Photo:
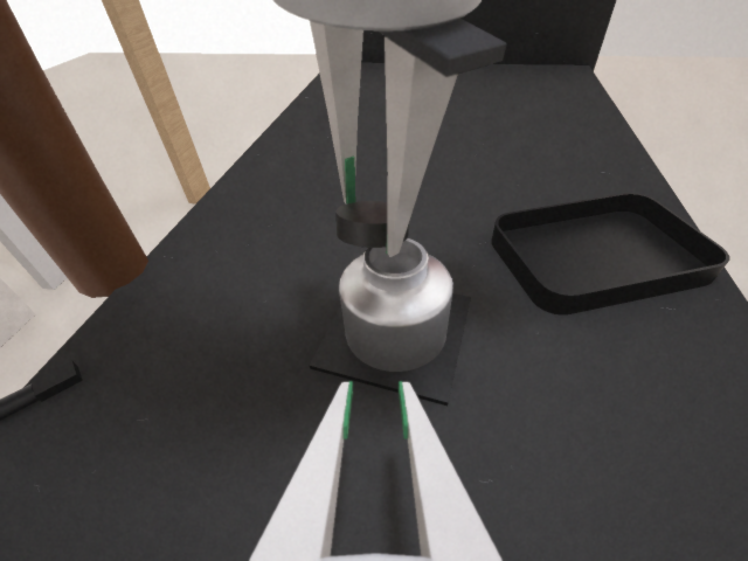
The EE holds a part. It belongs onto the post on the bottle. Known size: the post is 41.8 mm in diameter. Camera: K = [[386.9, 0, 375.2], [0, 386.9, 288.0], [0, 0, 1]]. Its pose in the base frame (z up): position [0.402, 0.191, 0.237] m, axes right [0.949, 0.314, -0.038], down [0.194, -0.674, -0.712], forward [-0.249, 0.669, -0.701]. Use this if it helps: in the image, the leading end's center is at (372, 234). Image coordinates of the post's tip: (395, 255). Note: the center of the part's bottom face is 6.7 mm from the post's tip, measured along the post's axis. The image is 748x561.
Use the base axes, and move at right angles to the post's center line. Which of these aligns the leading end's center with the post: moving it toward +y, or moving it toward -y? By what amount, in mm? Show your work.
Move to the right ≈ 14.6 mm, along [0.95, 0.32, 0.00]
Move away from the viewer ≈ -14.8 mm, along [-0.32, 0.95, 0.00]
y: 14.6 × 0.32 + -14.8 × 0.95 = -9.4 mm
Final answer: 9.4 mm -y

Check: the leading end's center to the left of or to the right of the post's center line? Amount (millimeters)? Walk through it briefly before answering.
Leading end at (372, 234), post at (395, 255)
Gap along the axis ≈ 6.7 mm
Pushed straight on, it lands at (372, 242)
Its miss has a component of 22.3 px to the left
Scale that way ≈ 1.53 px/mm
Offset = 22.3 / 1.53 = 14.6 mm
Final answer: 14.6 mm left

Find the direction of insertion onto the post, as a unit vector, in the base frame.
[0.00, 0.00, -1.00]

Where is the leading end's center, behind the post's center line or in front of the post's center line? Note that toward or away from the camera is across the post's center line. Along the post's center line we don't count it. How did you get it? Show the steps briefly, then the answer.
Leading end at (372, 234), post at (395, 255)
Gap along the axis ≈ 6.7 mm
Pushed straight on, it lands at (372, 242)
Its miss has a component of 14.1 px away from the viewer
Scale that way ≈ 0.96 px/mm
Offset = 14.1 / 0.96 = 14.7 mm
Final answer: behind

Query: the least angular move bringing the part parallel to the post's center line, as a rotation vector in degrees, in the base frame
[16, 2, 0]

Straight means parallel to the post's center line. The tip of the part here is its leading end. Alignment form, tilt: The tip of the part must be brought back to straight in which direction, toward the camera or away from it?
The tip must be brought back 16° away from the camera.

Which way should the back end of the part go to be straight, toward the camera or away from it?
Toward the camera, by 16°.

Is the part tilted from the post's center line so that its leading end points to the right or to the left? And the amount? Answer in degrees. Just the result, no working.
4° left

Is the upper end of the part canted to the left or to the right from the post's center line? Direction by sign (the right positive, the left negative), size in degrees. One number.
+4

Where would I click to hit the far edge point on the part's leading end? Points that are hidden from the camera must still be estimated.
(372, 222)

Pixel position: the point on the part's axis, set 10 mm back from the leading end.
(372, 219)

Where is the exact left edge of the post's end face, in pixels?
(364, 256)

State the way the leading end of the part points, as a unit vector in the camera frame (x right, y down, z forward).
[-0.03, 0.88, 0.48]
